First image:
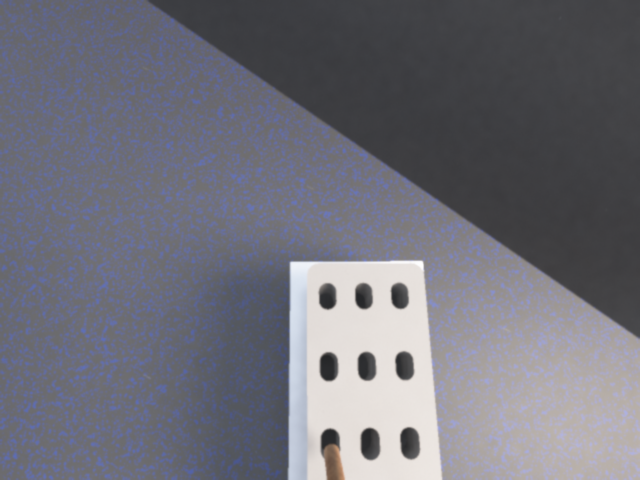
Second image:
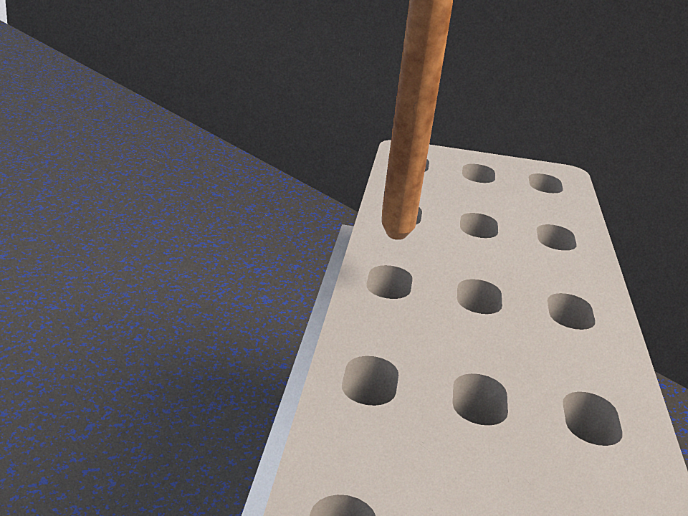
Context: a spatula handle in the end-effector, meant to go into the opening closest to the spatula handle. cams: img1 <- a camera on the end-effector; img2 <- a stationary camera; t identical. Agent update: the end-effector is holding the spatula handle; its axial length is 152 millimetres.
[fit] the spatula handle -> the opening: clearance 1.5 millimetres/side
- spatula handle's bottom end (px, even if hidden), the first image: [331, 455]
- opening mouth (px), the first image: [330, 444]
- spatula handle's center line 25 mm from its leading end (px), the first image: [335, 476]
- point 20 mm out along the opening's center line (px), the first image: [332, 450]
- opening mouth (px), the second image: [389, 281]
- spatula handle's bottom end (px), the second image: [396, 229]
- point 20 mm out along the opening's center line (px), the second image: [400, 208]
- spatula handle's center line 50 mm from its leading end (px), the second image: [426, 26]
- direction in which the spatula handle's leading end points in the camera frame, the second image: [-0.08, 0.77, 0.63]
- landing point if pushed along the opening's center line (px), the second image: [388, 286]
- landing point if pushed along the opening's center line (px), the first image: [330, 450]
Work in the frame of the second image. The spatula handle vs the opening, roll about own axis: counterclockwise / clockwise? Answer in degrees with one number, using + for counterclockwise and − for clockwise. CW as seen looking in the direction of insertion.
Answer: 5
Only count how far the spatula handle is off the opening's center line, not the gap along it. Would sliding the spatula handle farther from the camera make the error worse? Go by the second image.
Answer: No
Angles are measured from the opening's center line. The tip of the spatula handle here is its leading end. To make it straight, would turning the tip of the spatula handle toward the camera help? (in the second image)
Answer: Yes
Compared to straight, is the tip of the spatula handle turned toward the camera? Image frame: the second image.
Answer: No
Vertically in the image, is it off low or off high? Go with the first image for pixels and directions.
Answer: Low
